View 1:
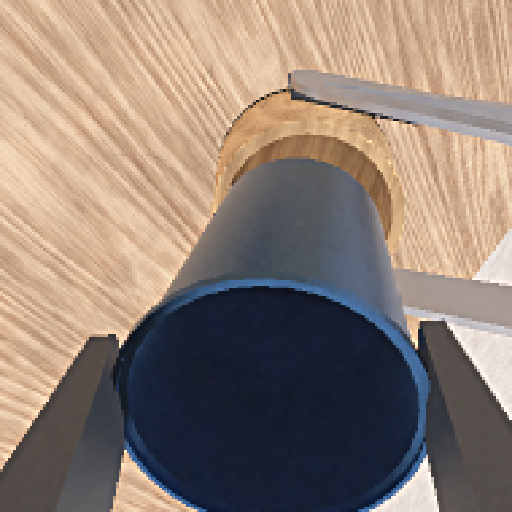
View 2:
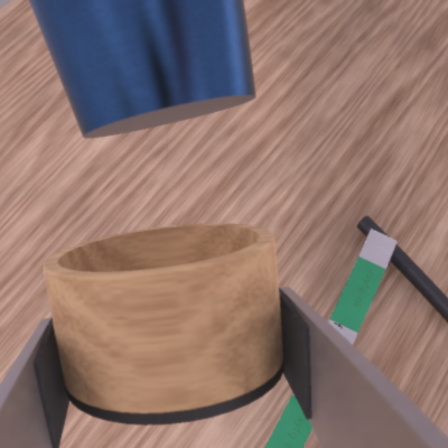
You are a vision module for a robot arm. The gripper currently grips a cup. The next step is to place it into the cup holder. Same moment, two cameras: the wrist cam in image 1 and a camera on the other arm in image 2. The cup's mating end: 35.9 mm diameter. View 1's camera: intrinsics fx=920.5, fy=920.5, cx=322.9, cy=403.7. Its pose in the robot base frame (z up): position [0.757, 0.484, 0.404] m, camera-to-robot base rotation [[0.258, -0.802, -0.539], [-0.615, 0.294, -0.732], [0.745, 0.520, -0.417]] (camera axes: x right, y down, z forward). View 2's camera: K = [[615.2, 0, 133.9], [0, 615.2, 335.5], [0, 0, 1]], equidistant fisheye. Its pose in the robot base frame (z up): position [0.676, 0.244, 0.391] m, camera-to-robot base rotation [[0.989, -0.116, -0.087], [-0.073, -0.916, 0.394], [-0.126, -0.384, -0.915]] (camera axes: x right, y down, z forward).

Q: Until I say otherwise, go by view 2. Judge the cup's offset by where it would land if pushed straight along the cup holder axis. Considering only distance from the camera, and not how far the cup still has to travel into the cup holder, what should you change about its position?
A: Move it closer to the camera

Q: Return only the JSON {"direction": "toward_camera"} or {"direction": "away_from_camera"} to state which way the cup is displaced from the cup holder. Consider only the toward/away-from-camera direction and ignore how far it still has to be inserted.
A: {"direction": "away_from_camera"}

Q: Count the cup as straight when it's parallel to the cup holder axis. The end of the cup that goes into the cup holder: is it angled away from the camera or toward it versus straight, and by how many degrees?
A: Toward the camera, 4.4°

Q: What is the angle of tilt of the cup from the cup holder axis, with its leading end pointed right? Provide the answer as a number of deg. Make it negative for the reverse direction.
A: 6.0

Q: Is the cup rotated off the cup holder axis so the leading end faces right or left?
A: right
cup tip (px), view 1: [299, 235]
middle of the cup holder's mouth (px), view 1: [308, 217]
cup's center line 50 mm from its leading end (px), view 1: [278, 376]
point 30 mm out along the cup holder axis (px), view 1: [313, 272]
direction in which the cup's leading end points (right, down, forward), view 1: [0.05, -0.63, 0.77]
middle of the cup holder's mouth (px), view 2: [158, 245]
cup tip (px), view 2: [169, 116]
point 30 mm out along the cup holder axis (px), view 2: [137, 97]
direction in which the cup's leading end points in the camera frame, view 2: [0.24, 0.94, 0.24]
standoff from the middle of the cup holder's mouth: 25 mm
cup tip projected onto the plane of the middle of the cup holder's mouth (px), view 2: [185, 238]
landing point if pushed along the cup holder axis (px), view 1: [296, 191]
